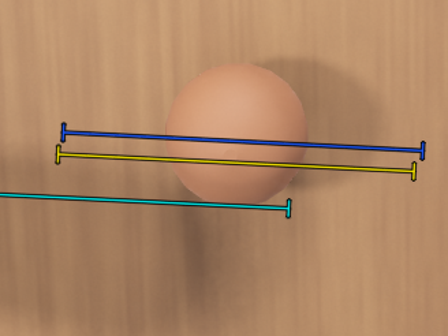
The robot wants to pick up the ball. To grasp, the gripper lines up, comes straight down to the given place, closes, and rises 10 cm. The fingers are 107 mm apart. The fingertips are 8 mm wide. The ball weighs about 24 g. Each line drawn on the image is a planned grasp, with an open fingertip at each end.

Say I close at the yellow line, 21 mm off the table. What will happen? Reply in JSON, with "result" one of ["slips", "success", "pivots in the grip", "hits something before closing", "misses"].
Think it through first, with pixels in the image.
Open fingertips: [58, 154] and [413, 171]
Way in: clear.
The fingers overlap it by 21 mm from their tips.
Width at the pads: 40 mm
Once gripped, the pads press on it about 20° from head-on.
Weight: about 24 g
Center of mass: [237, 134], 9 mm horizontally from the middle of where it's gripped
The pads can hold that.
Answer: {"result": "success"}
